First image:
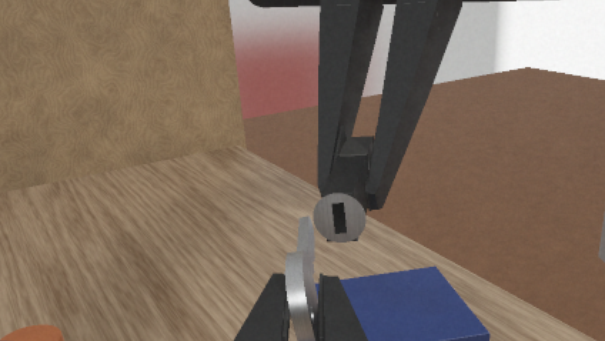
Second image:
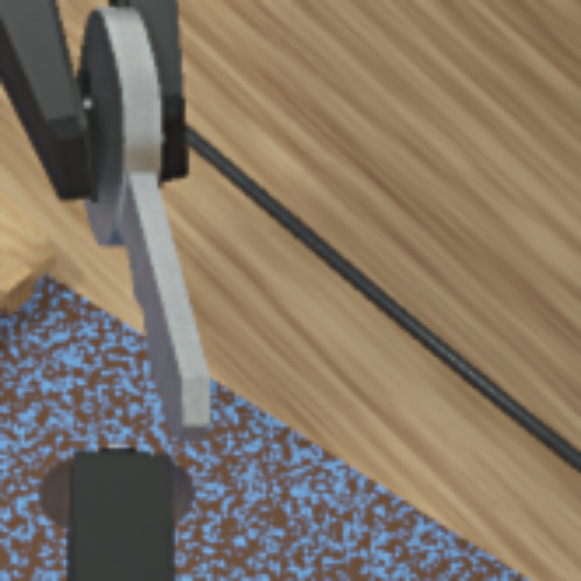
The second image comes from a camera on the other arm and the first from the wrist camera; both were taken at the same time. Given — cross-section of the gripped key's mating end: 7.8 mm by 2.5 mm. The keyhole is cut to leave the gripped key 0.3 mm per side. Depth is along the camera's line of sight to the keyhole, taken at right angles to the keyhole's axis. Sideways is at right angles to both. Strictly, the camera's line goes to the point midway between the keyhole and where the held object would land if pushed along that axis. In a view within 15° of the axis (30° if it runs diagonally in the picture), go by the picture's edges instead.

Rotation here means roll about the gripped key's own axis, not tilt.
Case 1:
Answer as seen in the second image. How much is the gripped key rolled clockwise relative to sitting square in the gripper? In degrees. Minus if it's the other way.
+14
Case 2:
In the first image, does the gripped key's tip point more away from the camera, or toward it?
Away
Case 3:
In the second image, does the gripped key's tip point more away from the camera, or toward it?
Toward
